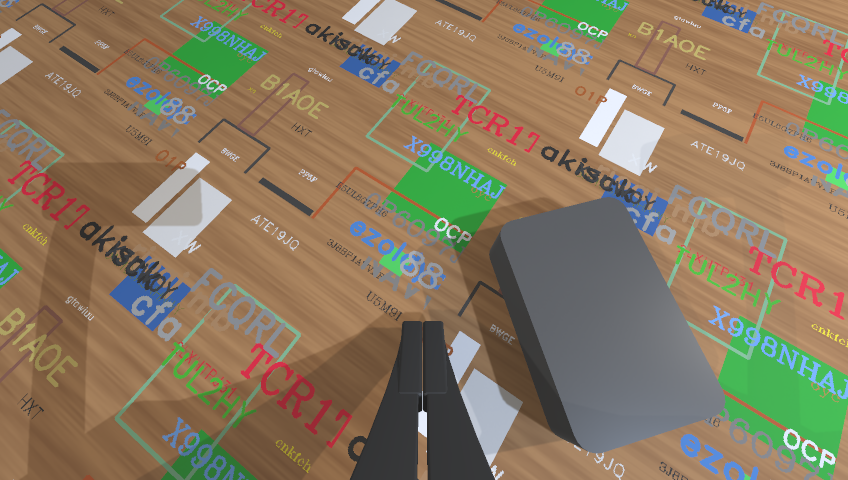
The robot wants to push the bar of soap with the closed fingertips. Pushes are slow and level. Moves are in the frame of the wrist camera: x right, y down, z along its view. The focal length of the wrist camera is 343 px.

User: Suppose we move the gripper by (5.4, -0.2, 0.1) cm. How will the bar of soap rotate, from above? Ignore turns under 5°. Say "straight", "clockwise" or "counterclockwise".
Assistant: straight

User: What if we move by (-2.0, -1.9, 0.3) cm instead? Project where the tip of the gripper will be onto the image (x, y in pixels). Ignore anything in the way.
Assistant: (373, 280)

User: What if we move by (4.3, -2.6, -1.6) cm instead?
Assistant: (543, 267)
